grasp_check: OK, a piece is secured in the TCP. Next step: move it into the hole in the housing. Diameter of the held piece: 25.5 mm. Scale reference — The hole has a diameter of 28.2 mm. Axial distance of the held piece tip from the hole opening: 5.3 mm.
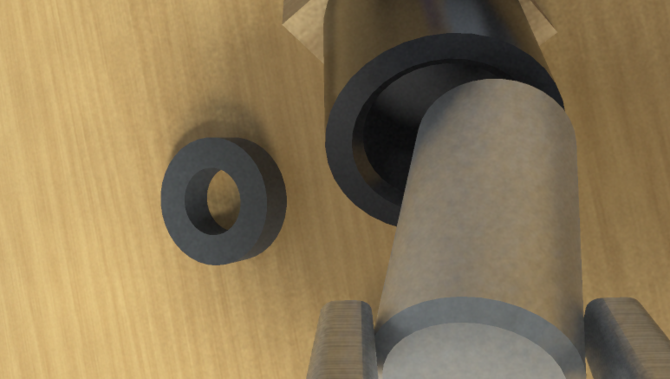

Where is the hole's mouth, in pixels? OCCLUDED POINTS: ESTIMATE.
[444, 140]
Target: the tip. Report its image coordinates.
[495, 139]
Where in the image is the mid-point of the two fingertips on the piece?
[477, 323]
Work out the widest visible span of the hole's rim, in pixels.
164
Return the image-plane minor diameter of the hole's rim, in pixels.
132
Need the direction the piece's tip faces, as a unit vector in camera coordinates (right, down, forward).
[0.21, -0.59, 0.78]
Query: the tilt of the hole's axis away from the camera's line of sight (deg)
35
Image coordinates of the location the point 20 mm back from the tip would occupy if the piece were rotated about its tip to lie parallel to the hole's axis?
[519, 217]
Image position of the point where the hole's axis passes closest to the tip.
[448, 158]
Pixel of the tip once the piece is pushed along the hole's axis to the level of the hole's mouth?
[490, 122]
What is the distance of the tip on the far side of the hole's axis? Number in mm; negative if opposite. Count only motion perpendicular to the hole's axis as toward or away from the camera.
-1.3
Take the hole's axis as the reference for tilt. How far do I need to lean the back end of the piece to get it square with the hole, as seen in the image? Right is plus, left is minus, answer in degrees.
12°
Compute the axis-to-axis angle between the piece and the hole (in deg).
13
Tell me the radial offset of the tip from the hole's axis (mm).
8.3
